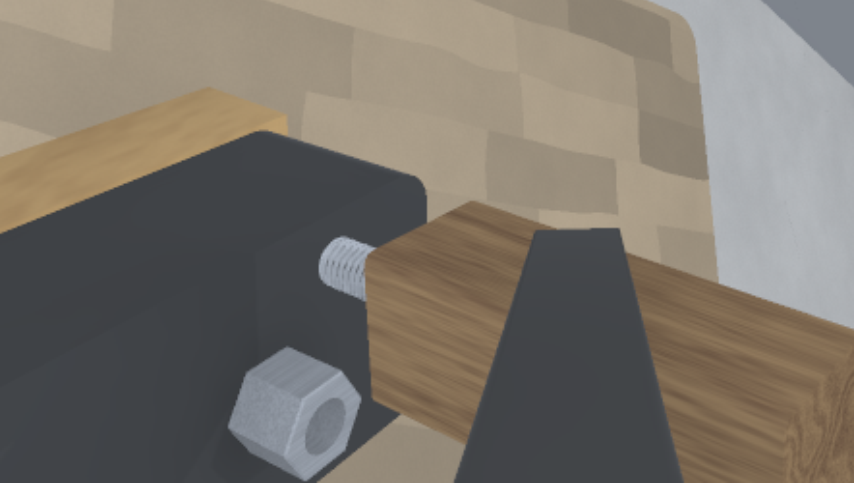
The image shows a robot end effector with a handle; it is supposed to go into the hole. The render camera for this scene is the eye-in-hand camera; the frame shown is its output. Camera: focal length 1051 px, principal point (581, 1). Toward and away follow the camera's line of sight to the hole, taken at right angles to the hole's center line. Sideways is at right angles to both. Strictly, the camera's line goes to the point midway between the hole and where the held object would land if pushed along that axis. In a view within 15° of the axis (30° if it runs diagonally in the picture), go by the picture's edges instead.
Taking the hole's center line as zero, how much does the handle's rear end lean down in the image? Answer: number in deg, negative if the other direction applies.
1
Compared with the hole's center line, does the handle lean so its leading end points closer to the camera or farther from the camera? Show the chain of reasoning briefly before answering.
If it were straight, the handle would be seen about 52° from end-on
It's seen about 46° from end-on
Its rear end leans 52 - 46 = 6° closer to the camera, so its leading end points farther from the camera
Answer: Farther
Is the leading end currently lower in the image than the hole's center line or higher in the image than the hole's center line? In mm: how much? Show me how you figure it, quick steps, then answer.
Leading end at (337, 260), hole at (325, 426)
Gap along the axis ≈ 4.2 mm
Pushed straight in, it lands at (317, 253)
Its miss has a component of 155.8 px up in the image
Scale that way ≈ 6.6 px/mm
Offset = 155.8 / 6.6 = 23.6 mm
Answer: 23.6 mm higher
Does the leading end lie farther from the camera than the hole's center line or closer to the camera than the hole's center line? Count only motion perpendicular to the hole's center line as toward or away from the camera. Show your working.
Leading end at (337, 260), hole at (325, 426)
Gap along the axis ≈ 4.2 mm
Pushed straight in, it lands at (317, 253)
Its miss has a component of 81.3 px closer to the camera
Scale that way ≈ 3.7 px/mm
Offset = 81.3 / 3.7 = 22.0 mm
Answer: Closer
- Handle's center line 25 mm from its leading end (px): (454, 308)
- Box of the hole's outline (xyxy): [304, 398, 345, 455]
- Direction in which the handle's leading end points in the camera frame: [-0.81, -0.13, 0.58]
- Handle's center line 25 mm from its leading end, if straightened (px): (465, 309)
